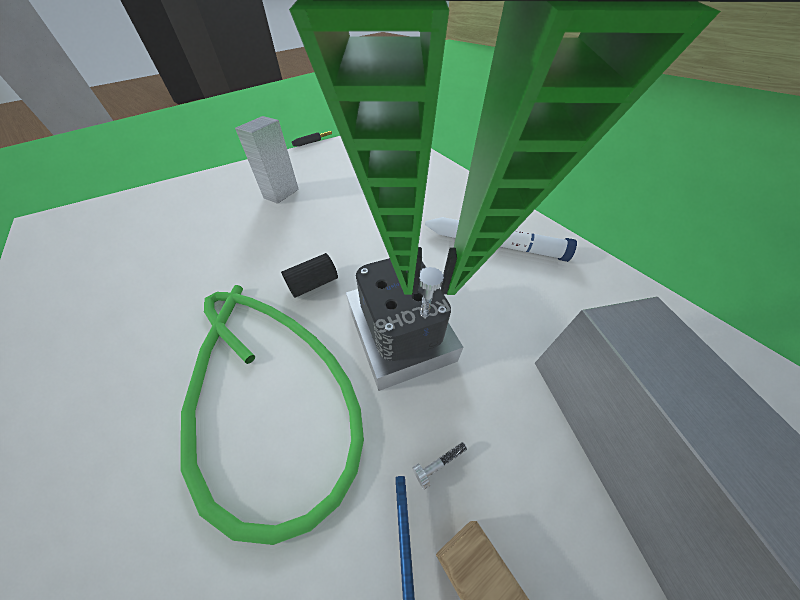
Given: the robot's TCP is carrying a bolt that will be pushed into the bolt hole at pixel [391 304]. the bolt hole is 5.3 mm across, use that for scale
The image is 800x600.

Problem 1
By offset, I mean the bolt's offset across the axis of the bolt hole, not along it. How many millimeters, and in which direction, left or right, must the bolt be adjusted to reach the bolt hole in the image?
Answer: 15.8 mm, left
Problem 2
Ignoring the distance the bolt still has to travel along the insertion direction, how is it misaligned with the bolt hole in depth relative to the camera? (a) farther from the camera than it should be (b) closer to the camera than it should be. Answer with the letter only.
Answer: b
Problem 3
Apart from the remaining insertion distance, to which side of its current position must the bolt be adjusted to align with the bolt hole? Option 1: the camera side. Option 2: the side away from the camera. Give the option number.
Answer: 2
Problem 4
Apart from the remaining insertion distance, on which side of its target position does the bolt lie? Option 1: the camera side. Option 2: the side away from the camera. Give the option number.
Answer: 1
